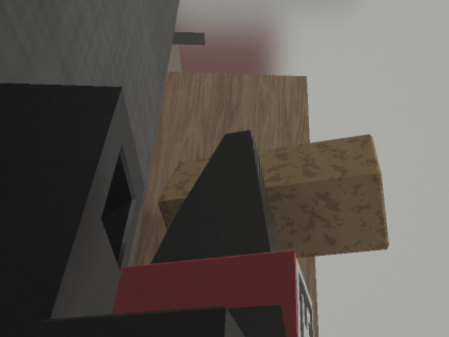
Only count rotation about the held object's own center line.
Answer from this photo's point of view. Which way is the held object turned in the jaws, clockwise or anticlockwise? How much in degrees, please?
21° clockwise
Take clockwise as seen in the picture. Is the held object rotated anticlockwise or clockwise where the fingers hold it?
clockwise
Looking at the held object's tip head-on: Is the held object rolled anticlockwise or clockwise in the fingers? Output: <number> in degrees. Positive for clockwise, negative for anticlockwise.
-21
